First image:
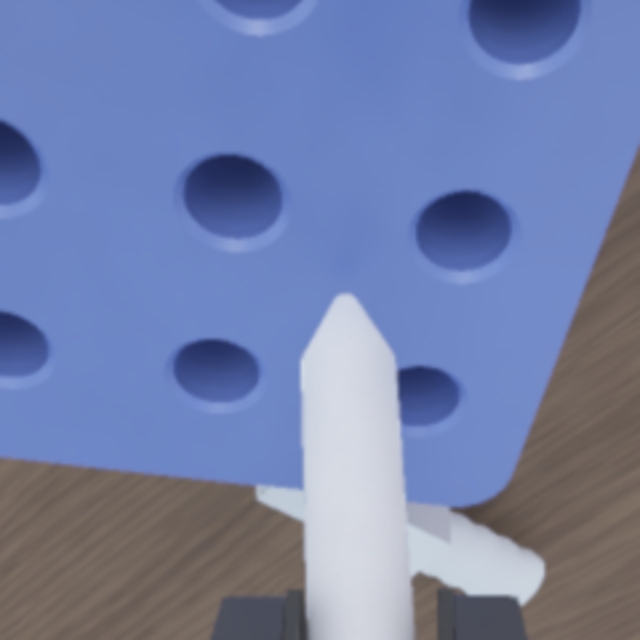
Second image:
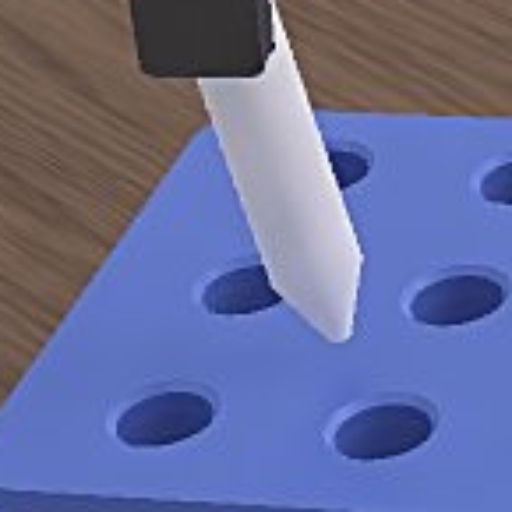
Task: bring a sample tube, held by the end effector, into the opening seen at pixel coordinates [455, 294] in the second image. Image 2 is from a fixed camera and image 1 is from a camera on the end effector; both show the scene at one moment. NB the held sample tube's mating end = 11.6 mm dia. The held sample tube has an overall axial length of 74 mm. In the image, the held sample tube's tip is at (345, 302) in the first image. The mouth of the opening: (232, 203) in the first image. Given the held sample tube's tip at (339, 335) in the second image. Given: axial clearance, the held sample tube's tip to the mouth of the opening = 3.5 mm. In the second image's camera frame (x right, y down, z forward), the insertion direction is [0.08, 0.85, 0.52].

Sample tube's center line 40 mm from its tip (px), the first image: (358, 568)
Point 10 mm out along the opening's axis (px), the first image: (227, 256)
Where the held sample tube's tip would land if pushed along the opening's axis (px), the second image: (344, 358)
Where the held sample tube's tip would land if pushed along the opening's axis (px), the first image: (345, 284)

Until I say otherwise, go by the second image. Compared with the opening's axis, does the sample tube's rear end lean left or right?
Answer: Left

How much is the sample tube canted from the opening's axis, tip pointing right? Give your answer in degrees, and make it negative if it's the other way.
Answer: 6.6

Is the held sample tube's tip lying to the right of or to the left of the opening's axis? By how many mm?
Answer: Left, 15.3 mm

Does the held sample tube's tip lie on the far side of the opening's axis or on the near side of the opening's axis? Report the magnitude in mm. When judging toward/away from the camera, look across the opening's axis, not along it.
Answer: Near side, 9.8 mm

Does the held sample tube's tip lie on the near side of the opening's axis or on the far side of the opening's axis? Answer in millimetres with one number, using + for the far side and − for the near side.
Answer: -9.8

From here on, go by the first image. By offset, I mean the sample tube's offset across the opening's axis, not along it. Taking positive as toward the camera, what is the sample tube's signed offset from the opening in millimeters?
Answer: -10.8 mm

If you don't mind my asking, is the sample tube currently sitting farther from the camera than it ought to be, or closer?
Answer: farther
